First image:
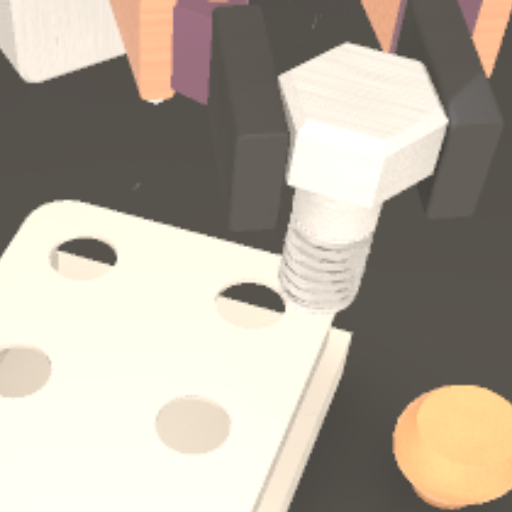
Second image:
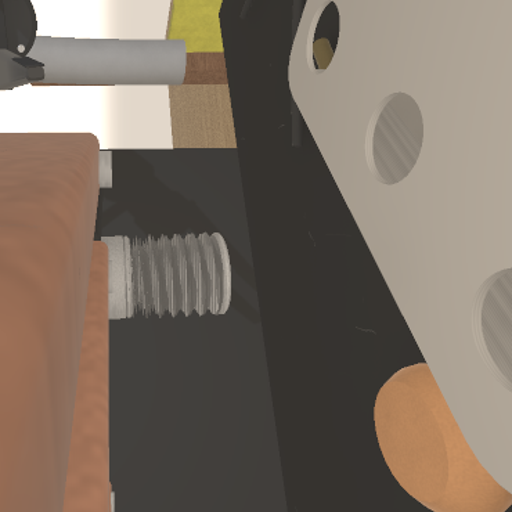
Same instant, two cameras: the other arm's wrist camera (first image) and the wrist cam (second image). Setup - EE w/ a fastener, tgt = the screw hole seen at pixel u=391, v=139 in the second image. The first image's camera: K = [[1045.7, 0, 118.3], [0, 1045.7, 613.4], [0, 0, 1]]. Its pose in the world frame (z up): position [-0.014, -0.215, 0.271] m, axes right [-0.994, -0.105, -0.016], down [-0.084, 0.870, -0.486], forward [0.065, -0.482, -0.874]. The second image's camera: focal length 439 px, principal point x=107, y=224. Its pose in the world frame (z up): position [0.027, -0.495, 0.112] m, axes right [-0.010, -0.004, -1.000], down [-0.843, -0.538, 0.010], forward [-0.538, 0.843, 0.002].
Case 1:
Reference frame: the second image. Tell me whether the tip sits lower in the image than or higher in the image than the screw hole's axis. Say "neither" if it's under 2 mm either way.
Lower
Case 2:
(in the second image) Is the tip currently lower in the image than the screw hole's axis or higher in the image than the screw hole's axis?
Lower
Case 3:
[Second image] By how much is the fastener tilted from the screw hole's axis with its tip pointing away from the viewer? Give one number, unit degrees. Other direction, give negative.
-1
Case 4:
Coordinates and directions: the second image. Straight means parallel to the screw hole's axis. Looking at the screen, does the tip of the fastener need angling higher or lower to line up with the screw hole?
Lower
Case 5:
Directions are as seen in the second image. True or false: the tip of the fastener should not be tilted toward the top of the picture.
True
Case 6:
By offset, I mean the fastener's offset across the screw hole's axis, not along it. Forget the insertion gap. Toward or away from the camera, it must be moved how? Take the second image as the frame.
Toward the camera
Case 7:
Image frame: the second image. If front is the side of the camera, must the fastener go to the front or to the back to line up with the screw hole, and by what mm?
To the front, 2.2 mm.
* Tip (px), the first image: x=316, y=287
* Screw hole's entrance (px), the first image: x=192, y=424
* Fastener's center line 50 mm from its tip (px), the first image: x=362, y=101
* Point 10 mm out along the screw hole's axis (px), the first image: x=194, y=400
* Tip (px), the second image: x=221, y=272
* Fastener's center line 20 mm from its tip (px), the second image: x=136, y=276
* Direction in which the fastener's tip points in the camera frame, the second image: [1.00, -0.04, -0.02]
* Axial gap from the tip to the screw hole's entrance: 38.4 mm
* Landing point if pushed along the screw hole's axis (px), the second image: x=383, y=271
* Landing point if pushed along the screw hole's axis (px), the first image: x=295, y=392
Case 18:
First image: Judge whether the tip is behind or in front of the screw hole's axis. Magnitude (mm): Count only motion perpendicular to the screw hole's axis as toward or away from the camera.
Behind, 15.3 mm
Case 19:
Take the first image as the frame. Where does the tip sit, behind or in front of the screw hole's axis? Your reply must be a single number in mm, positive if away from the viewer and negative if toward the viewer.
15.3
